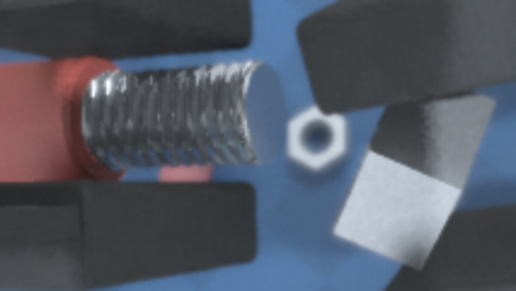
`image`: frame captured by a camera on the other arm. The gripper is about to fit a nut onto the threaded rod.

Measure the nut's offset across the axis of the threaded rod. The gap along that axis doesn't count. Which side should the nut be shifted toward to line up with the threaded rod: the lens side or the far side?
the lens side

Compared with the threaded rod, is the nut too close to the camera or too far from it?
Too far

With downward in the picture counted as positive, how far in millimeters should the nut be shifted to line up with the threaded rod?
-4.3 mm

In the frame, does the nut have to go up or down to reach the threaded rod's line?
It has to go up in the frame.

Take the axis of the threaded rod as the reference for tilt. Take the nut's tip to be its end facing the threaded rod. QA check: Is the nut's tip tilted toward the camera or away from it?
The tip is tilted 19° toward the camera.

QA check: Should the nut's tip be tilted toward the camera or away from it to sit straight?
The tip should be tilted 19° away from the camera.

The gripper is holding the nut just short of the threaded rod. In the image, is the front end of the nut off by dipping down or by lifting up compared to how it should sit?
up

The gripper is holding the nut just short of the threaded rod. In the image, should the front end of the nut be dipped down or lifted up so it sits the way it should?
down

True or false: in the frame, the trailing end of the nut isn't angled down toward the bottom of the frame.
False
